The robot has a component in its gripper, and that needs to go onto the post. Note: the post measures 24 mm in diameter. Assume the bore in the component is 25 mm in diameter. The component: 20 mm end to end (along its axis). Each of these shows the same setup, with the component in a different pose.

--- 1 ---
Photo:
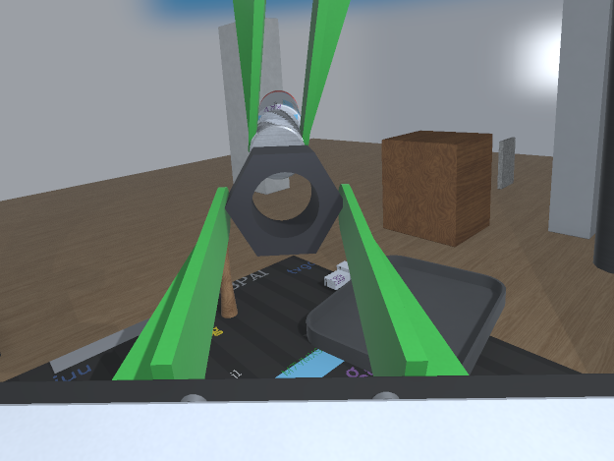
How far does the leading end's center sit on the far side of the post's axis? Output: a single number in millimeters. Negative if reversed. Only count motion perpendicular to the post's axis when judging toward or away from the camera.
15.7
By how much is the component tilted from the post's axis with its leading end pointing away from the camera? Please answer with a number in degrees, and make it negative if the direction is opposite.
5
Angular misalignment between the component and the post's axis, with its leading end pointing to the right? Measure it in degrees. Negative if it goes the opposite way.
-4
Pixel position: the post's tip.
(277, 153)
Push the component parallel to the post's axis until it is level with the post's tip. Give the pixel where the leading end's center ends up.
(281, 189)

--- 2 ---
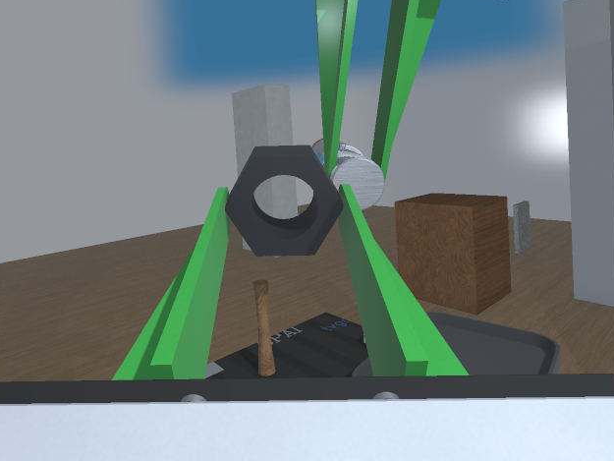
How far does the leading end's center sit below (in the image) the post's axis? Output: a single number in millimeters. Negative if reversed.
1.7
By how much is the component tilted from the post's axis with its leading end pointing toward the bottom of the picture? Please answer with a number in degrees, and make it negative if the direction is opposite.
-7
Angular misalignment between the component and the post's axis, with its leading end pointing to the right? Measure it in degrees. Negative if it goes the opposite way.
-1
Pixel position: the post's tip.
(358, 184)
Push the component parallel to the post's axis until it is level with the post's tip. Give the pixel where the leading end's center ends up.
(283, 188)

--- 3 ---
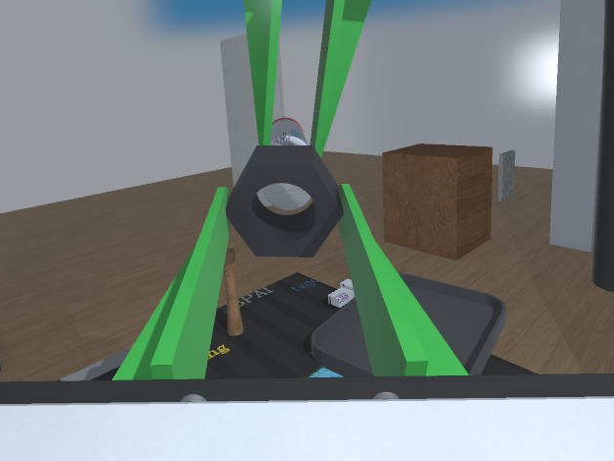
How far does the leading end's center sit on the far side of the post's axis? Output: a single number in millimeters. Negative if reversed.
-2.7
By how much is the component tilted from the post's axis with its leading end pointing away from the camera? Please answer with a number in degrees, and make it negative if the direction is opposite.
-9
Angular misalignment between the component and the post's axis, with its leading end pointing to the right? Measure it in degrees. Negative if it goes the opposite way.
5
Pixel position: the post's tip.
(288, 186)
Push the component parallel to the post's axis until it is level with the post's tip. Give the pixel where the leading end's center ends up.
(285, 180)

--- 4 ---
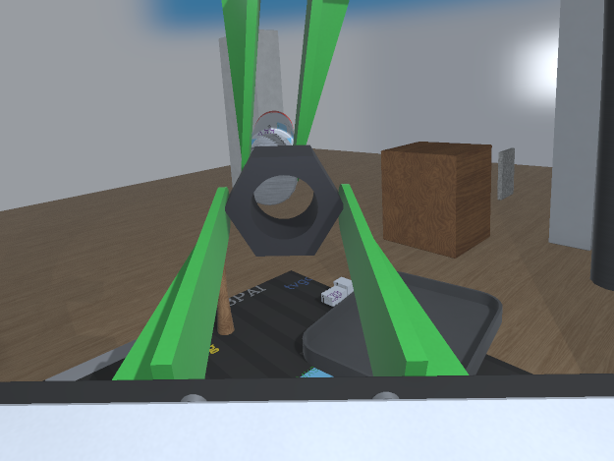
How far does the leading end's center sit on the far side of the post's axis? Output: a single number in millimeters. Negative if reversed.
3.7
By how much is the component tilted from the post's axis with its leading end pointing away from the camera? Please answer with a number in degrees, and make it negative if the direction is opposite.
0
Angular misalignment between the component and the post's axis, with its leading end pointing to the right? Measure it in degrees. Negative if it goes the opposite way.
0
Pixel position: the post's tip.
(269, 179)
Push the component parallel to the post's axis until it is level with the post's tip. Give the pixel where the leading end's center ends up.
(283, 188)

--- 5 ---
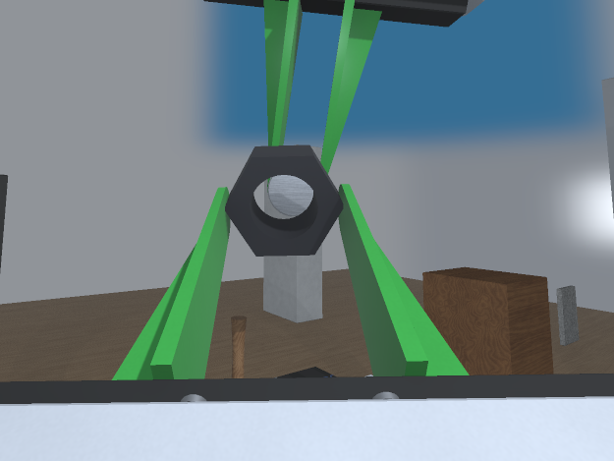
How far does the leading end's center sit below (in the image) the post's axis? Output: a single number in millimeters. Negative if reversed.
0.0
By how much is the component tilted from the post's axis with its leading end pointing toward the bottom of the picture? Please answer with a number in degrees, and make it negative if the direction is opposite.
-16
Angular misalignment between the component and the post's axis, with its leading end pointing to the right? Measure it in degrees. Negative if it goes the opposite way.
-6
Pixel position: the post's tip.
(293, 190)
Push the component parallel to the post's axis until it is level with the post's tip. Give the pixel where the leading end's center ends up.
(285, 190)

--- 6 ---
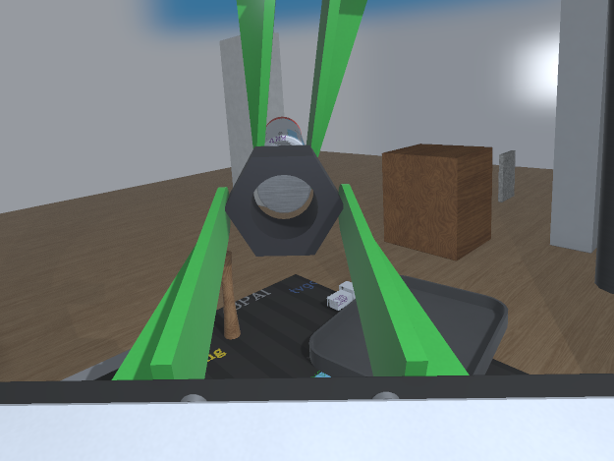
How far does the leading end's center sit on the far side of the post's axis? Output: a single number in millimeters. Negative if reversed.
0.0
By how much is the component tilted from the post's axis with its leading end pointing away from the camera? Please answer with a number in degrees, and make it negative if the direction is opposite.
0
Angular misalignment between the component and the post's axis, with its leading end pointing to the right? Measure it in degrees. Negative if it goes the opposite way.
0
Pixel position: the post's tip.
(283, 188)
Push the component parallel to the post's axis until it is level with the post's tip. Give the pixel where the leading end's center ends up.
(283, 188)

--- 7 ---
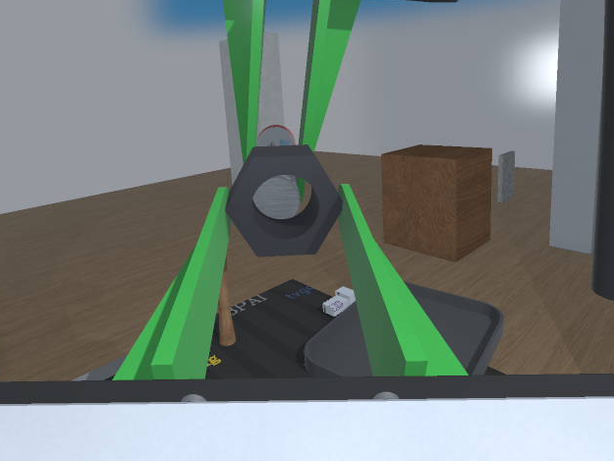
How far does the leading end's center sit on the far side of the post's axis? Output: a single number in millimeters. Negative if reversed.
-5.6
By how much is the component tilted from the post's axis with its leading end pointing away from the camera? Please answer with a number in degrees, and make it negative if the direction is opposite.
0
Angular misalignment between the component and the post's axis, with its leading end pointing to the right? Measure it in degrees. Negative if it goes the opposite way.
-4
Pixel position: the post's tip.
(273, 202)
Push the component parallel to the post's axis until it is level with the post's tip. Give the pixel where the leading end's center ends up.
(281, 189)

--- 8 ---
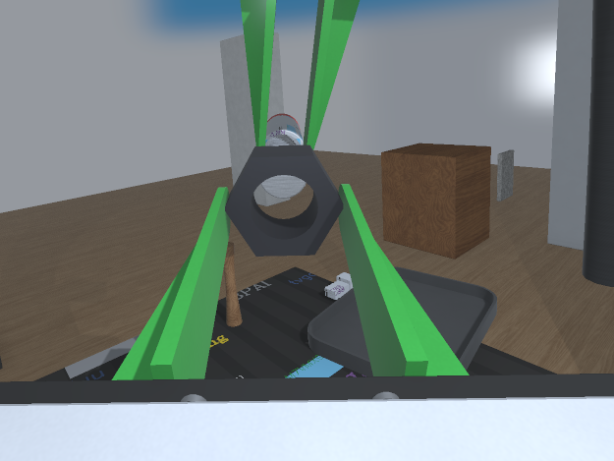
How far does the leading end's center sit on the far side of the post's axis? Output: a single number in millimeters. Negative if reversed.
0.0
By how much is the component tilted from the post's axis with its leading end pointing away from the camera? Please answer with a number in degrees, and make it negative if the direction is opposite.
0
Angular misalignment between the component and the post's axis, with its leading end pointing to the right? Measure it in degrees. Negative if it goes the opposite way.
0
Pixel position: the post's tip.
(283, 175)
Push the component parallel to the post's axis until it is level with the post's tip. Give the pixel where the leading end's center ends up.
(283, 175)
